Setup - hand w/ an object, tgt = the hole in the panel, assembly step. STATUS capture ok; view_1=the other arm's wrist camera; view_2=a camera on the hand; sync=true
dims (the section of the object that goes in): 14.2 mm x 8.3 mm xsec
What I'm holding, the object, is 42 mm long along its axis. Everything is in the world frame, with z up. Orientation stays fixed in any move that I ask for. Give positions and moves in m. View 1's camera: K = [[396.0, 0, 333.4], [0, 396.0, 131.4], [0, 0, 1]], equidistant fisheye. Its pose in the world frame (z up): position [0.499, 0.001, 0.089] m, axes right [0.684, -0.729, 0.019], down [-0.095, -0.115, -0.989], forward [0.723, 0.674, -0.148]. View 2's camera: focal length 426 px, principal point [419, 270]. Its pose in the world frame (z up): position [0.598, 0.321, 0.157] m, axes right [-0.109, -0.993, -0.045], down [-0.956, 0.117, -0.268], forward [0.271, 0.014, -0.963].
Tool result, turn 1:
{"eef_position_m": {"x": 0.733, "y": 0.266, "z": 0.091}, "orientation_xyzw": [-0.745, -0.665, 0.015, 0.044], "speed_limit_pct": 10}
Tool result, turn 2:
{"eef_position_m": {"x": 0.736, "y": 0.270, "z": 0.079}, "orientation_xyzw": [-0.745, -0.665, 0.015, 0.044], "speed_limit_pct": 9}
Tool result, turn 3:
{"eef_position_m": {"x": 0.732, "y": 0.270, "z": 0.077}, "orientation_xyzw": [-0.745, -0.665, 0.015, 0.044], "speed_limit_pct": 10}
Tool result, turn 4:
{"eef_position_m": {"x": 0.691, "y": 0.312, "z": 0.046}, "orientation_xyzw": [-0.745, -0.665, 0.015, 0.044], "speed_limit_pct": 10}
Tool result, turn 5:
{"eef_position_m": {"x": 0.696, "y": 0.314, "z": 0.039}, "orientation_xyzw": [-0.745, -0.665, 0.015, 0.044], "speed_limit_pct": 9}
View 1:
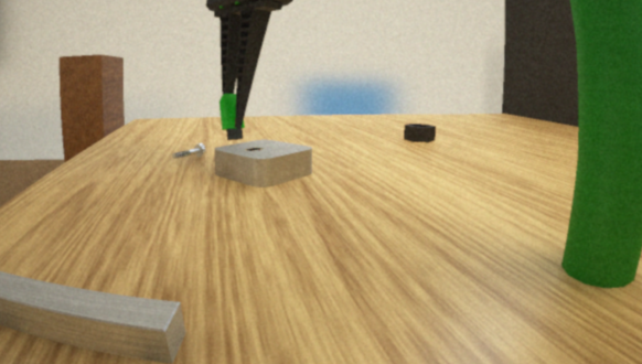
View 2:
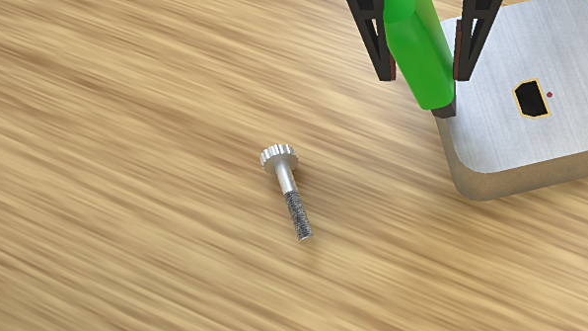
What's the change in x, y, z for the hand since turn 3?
{"x": -0.036, "y": 0.044, "z": -0.038}
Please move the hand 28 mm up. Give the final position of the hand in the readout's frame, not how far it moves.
{"x": 0.696, "y": 0.314, "z": 0.067}
